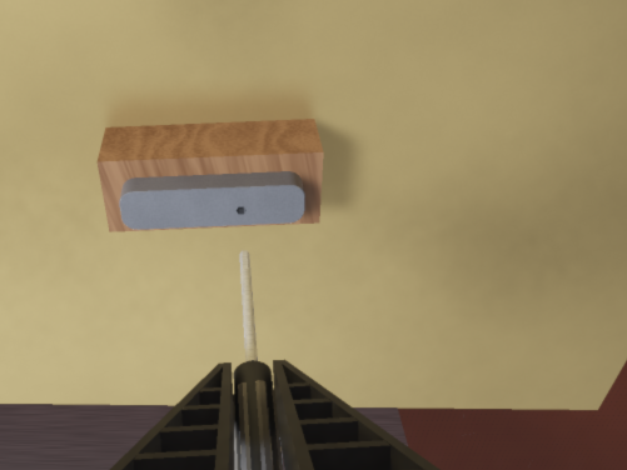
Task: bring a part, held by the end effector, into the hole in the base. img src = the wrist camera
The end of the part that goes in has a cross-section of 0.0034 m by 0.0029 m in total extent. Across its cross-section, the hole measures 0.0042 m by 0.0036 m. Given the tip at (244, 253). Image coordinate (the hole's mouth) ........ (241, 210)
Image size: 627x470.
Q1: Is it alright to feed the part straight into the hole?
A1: No. Shift the part 8 mm to the far side. Then slide it straight in.
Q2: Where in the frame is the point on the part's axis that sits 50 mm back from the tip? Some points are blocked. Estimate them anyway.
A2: (251, 363)
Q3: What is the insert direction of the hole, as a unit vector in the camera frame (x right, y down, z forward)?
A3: [-0.03, -0.61, 0.79]
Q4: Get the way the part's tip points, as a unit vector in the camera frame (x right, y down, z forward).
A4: [-0.03, -0.61, 0.79]
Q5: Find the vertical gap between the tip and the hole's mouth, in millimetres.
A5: 37 mm
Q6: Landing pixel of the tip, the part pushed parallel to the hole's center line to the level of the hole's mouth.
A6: (240, 193)
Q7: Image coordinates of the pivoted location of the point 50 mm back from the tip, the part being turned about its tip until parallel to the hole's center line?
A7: (251, 363)
